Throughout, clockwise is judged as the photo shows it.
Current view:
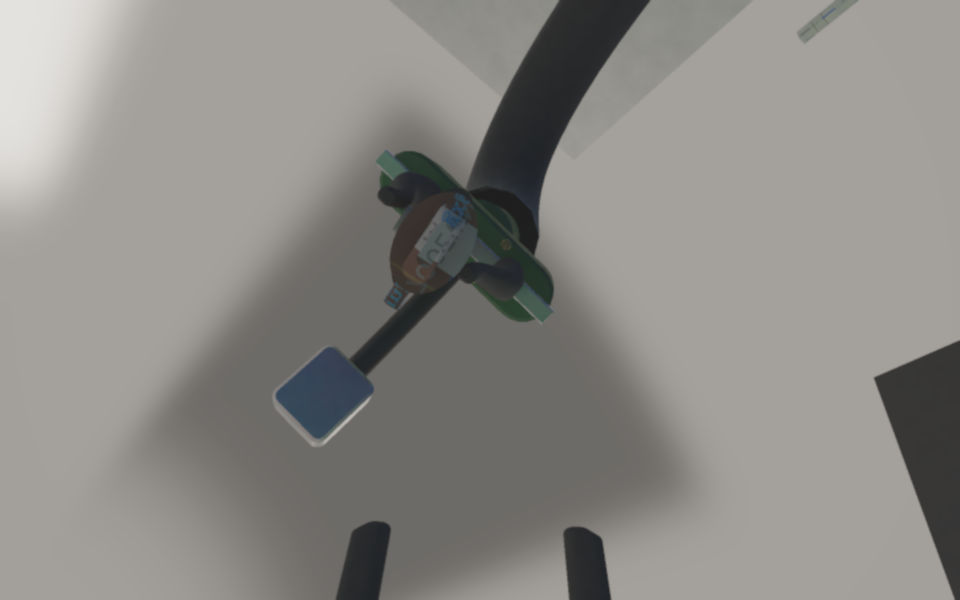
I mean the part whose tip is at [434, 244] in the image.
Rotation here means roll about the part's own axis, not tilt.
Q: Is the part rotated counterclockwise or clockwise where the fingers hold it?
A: Counterclockwise
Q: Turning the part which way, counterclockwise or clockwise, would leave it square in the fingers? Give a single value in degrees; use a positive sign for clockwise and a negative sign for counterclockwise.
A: 10.3
